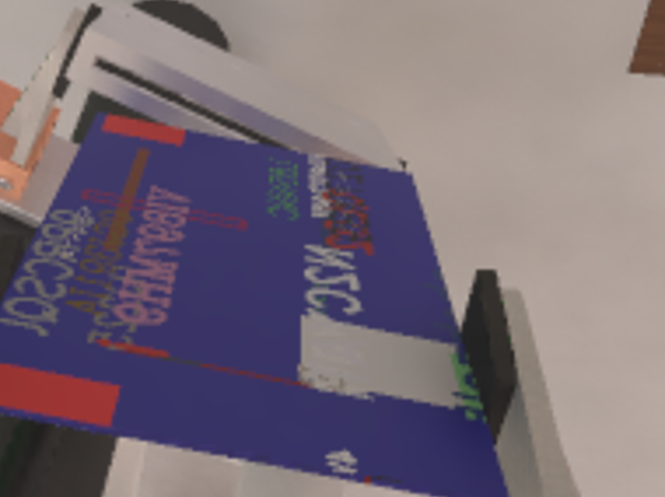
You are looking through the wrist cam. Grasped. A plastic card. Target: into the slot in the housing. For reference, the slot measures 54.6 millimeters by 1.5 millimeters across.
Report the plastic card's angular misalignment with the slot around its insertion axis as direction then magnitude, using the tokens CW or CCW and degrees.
CCW 15

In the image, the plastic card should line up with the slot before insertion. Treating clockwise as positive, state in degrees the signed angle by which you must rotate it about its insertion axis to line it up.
+15°

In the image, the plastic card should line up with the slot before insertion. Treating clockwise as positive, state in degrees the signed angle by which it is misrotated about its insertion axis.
-15°

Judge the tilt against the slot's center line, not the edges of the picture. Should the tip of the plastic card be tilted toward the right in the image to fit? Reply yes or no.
no

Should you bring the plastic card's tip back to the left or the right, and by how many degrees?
The left, 2°

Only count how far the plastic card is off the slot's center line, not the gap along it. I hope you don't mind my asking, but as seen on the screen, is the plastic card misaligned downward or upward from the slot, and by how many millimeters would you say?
Downward, 1.3 mm

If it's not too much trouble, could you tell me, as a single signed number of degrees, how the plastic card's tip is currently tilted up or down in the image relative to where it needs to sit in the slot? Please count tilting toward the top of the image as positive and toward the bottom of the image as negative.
+7°

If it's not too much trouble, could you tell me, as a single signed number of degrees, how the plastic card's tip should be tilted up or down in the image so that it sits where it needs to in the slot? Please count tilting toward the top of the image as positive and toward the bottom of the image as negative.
-7°

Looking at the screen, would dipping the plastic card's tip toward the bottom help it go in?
Yes

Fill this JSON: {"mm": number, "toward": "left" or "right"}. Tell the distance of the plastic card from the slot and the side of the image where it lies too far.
{"mm": 2.5, "toward": "right"}

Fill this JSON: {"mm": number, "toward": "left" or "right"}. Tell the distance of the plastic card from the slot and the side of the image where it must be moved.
{"mm": 2.5, "toward": "left"}

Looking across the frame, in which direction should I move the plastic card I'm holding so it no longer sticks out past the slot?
To the left.

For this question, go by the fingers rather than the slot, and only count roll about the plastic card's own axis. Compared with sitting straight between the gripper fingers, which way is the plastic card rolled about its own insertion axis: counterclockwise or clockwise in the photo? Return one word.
clockwise

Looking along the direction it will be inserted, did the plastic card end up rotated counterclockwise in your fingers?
No

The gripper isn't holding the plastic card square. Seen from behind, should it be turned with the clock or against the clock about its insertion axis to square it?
It should be turned against the clock.
